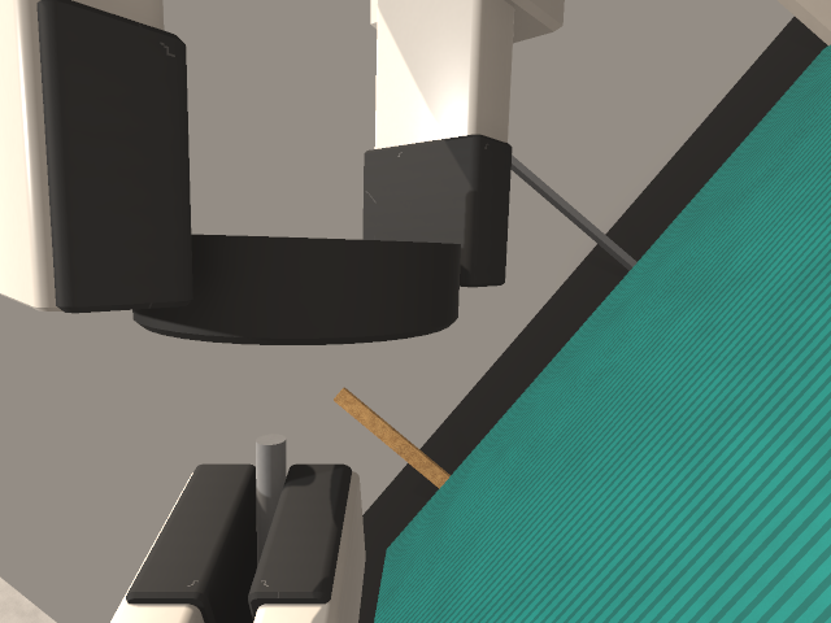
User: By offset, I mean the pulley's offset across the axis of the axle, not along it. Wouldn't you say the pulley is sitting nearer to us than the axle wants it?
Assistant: Yes
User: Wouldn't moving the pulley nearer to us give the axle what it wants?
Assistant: No
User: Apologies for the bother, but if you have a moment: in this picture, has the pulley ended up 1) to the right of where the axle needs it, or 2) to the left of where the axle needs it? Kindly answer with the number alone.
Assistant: 1
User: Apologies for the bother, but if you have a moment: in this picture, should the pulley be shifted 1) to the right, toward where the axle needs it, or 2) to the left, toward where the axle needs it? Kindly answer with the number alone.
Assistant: 2
